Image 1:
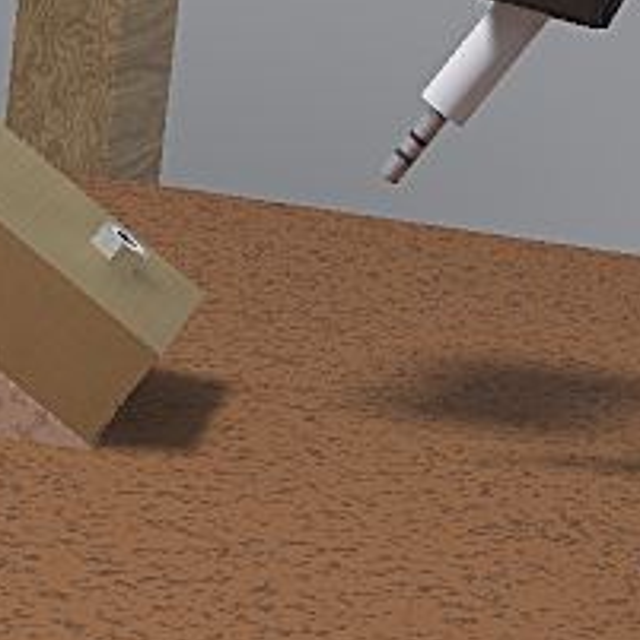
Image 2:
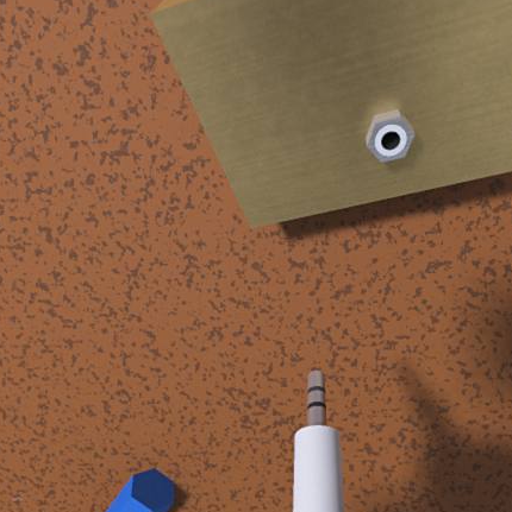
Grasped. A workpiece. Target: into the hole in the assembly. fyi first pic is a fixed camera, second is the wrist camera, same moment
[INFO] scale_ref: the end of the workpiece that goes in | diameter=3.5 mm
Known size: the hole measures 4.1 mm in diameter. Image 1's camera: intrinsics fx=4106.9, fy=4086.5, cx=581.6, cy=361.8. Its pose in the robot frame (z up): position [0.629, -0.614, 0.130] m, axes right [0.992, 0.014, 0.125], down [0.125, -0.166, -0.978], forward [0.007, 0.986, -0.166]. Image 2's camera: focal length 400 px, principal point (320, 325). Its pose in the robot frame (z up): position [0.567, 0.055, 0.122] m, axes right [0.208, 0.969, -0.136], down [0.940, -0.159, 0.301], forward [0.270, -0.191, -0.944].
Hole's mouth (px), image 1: (127, 239)
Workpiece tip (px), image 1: (386, 178)
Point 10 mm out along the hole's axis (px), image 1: (165, 194)
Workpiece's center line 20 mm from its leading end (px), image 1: (465, 81)
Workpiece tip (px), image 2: (316, 373)
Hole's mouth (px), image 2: (390, 140)
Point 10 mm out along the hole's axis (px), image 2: (396, 164)
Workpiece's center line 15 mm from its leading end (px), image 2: (317, 441)
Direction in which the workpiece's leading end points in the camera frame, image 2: [-0.02, -0.75, 0.67]
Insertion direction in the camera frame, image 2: [0.00, -0.77, 0.64]
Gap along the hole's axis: 0.0389 m
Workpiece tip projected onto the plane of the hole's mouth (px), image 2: (317, 251)
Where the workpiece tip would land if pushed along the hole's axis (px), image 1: (230, 360)
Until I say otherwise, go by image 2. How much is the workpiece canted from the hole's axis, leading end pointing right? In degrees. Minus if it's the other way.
-1
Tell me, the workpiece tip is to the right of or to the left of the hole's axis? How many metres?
0.0194 m left
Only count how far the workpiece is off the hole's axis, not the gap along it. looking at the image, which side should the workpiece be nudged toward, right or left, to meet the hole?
right
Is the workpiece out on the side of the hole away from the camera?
Yes
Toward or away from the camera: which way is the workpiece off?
Away from the camera
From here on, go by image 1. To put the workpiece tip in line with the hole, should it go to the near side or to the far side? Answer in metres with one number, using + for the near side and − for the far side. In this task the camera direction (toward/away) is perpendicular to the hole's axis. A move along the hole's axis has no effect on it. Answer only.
-0.0224
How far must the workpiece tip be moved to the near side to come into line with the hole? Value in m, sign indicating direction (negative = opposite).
-0.0224
